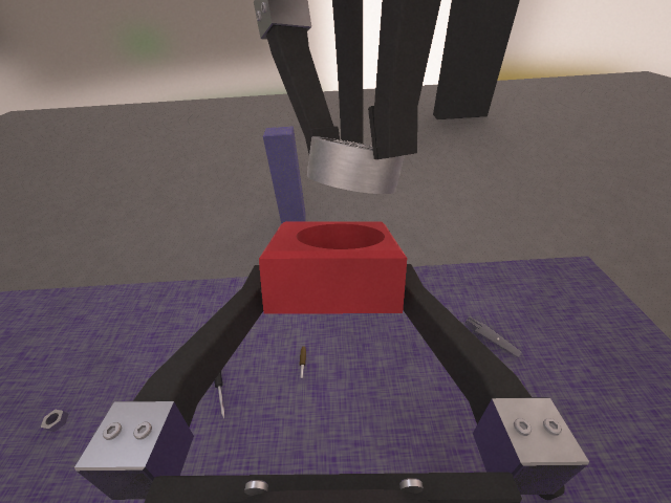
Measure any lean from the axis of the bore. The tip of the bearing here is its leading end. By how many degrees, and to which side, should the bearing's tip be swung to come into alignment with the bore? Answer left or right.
10 degrees, right
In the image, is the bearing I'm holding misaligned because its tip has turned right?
No
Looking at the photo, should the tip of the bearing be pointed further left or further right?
It should be pointed further right.
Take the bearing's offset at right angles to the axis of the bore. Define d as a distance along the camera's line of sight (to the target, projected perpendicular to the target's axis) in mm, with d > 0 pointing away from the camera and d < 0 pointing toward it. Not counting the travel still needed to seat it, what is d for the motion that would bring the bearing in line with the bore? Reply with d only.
-2.9
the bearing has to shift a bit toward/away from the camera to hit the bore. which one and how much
toward, 2.9 mm
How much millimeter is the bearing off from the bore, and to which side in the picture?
4.9 mm to the right
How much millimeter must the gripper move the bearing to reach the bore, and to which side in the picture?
4.9 mm to the left
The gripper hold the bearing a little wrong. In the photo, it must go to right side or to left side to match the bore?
Left side
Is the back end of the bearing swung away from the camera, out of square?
No
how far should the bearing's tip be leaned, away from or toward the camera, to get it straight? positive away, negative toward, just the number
-3°
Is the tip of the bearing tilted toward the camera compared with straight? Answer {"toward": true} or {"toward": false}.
{"toward": false}
